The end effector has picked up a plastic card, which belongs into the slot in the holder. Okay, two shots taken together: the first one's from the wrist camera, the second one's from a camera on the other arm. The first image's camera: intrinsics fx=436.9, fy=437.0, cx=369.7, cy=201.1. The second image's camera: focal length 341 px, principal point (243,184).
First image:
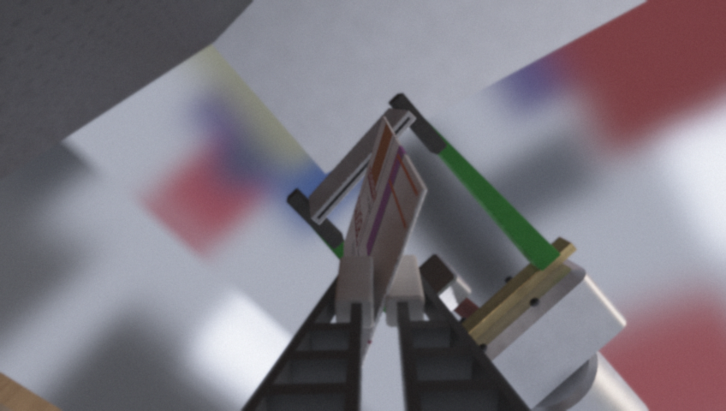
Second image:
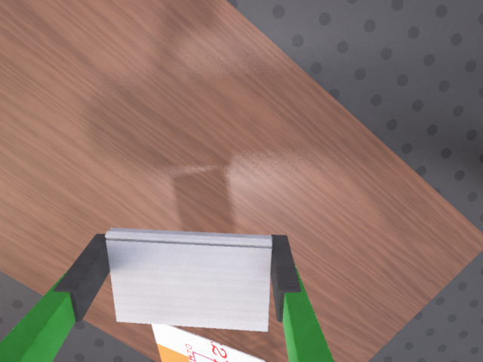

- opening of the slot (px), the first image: (363,168)
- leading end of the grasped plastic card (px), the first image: (363,182)
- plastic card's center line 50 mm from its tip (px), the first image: (371,235)
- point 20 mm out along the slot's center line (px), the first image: (371,177)
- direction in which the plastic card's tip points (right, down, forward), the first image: [-0.06, -0.34, 0.94]
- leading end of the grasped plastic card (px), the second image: (201,337)
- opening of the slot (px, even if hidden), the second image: (192,322)
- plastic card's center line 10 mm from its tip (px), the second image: (205,357)
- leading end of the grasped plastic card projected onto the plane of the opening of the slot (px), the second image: (201,329)
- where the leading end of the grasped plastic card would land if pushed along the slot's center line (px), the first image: (362,181)

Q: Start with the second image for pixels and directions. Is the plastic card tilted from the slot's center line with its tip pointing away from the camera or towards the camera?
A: away

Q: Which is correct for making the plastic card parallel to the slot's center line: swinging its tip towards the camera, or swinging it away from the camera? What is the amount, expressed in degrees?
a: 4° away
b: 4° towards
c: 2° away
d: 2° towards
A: d

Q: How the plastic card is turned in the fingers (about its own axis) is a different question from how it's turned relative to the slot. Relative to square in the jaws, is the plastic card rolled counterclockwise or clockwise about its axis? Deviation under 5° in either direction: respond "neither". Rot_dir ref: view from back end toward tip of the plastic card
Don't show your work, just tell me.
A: clockwise

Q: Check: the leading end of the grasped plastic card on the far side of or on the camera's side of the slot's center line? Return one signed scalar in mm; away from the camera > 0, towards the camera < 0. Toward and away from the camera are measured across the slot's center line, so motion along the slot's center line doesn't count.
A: -3.9

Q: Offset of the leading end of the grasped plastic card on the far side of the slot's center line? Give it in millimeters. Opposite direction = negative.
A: -3.9

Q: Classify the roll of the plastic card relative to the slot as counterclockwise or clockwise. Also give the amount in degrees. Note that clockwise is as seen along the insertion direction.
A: counterclockwise, 27°

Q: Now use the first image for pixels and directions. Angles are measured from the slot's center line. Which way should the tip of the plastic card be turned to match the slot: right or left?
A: Left

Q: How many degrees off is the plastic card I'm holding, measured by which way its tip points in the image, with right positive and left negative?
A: 6°

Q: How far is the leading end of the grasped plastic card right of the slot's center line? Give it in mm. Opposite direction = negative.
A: -0.5
